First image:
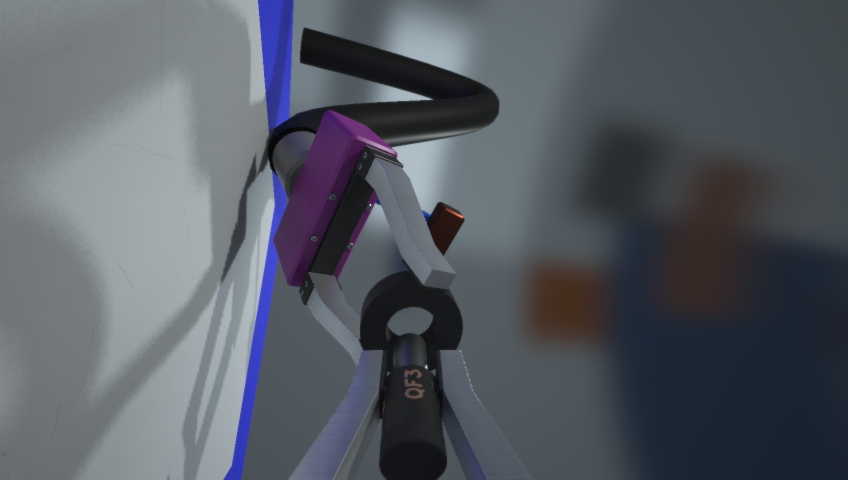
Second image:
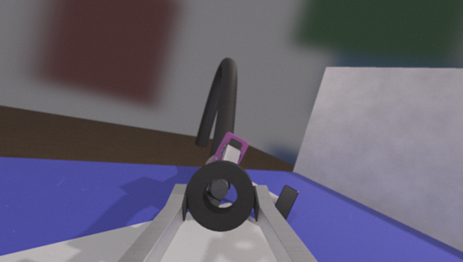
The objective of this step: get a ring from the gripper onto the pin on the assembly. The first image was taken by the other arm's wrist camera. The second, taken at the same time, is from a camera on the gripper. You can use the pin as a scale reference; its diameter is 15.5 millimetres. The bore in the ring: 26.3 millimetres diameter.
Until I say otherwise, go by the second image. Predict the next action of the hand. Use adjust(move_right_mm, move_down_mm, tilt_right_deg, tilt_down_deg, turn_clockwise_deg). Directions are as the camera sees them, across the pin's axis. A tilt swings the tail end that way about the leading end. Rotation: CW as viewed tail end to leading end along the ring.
adjust(-2.5, 0.5, 7, 0, 0)
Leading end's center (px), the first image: (412, 330)
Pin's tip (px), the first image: (409, 346)
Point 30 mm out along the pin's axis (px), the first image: (408, 312)
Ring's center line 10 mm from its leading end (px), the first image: (410, 321)
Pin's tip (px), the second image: (219, 189)
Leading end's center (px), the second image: (222, 191)
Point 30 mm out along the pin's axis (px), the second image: (219, 198)
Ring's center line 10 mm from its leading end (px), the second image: (220, 194)
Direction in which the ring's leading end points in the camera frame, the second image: [0.08, 0.06, 1.00]
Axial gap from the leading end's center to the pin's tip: 9.9 mm
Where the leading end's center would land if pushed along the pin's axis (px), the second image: (222, 189)
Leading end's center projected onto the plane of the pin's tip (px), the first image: (412, 343)
